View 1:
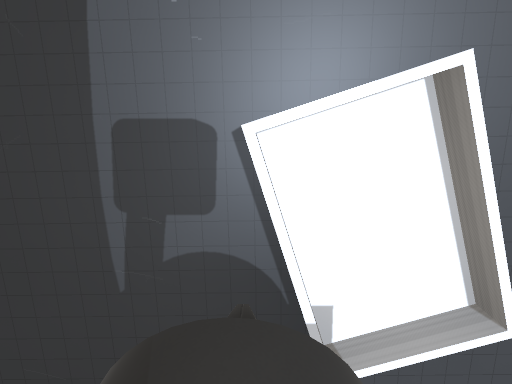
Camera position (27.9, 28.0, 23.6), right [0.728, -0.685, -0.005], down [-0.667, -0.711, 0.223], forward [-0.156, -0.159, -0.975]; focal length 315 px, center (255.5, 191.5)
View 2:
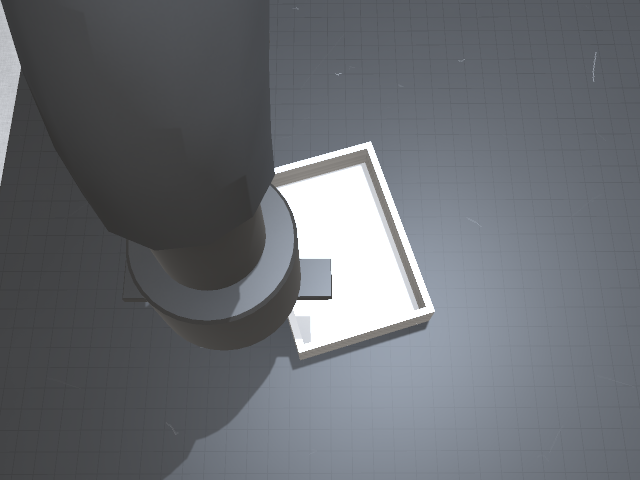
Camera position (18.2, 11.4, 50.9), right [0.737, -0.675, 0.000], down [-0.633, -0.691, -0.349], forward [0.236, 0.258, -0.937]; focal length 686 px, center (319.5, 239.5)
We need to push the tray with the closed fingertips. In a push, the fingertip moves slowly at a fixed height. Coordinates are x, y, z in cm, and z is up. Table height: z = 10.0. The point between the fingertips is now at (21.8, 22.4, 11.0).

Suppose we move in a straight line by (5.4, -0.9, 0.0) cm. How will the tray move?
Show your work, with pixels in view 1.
The push goes from (243, 308) to (349, 245).
In view 1, it goes mostly right.
The center of mass is at (375, 225).
The push's line passes through the center of mass.
Pushing right, through the center of mass, slides it with almost no turn.
Answer: It slides along with almost no turn.
